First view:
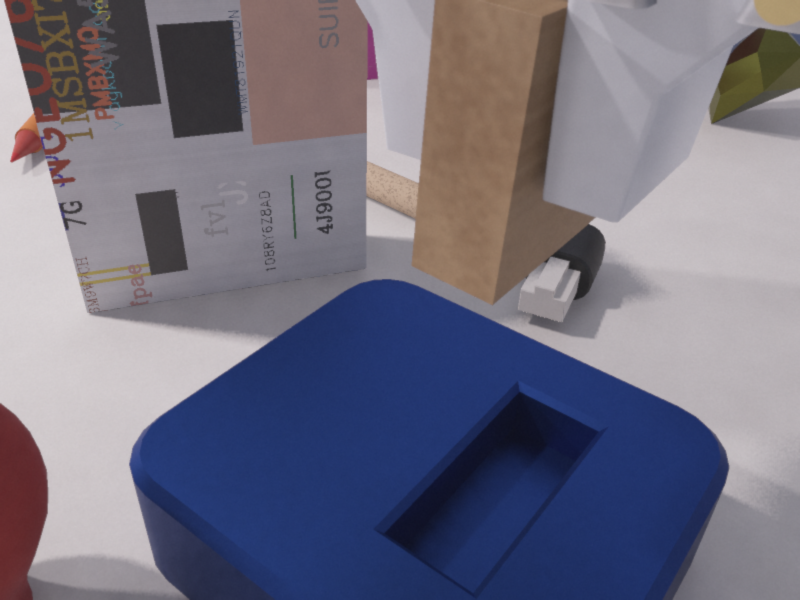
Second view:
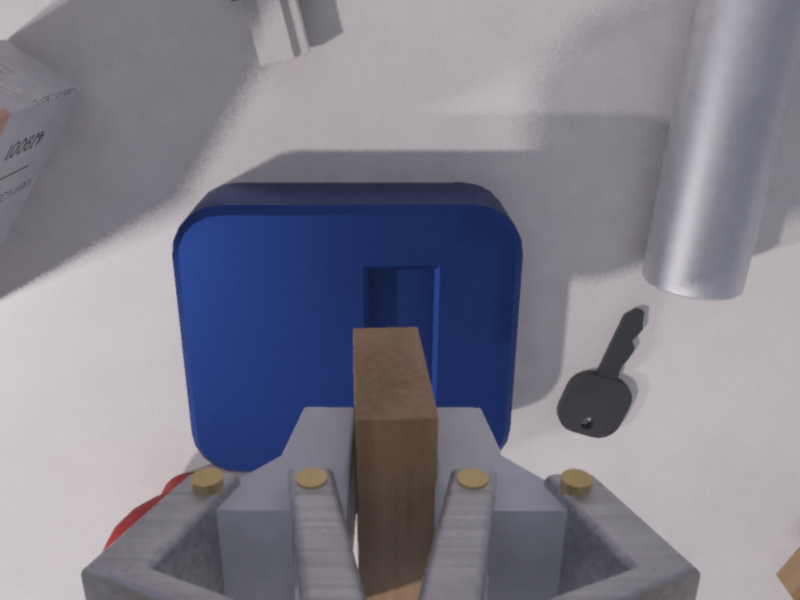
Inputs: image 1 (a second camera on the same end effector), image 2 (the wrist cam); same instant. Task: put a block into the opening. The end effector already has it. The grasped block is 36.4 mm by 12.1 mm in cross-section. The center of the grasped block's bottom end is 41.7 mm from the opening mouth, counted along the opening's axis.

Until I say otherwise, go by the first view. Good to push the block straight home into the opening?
Not yet. Move the block 1.9 mm right and 7.2 mm to the near side. Then guide it straight in.
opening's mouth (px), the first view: (500, 473)
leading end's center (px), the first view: (525, 228)
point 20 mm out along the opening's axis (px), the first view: (515, 382)
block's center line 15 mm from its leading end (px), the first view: (544, 126)
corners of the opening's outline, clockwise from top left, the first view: (520, 386), (600, 426), (473, 588), (384, 528)
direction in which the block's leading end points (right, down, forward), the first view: [-0.06, 0.80, 0.60]
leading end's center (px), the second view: (385, 412)
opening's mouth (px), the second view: (400, 346)
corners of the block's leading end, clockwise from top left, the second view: (352, 328), (417, 326), (414, 489), (355, 491)
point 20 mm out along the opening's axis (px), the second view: (404, 385)
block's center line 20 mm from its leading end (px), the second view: (391, 471)
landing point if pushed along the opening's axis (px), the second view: (381, 326)
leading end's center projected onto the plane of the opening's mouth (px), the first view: (493, 439)

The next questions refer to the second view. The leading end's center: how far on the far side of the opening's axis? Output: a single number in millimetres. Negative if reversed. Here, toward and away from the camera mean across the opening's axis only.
-6.0

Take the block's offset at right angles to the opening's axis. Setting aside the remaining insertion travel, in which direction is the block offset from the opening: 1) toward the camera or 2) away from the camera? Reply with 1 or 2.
1
